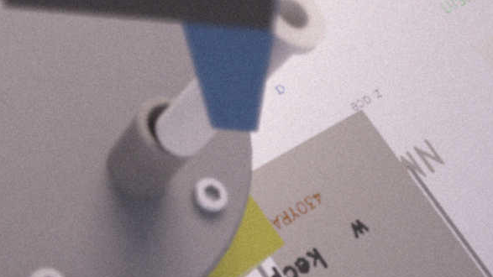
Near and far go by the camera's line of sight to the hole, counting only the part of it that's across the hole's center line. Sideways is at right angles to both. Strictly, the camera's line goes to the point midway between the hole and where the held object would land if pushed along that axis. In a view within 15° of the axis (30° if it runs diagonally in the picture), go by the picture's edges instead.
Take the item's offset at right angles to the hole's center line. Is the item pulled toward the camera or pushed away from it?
pulled
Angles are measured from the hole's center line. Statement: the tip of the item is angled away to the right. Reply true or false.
false
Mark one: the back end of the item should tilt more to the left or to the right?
left
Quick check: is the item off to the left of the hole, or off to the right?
It's off to the right.
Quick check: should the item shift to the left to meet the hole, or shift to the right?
It should shift to the left.
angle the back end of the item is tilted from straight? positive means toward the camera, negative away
-2°
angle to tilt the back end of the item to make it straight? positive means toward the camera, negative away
+2°
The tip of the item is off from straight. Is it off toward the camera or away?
toward
